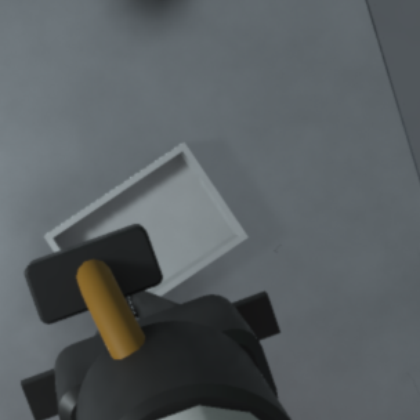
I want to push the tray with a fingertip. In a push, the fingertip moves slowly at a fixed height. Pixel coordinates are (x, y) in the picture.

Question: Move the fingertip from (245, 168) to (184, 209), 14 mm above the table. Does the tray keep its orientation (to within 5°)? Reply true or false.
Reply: true
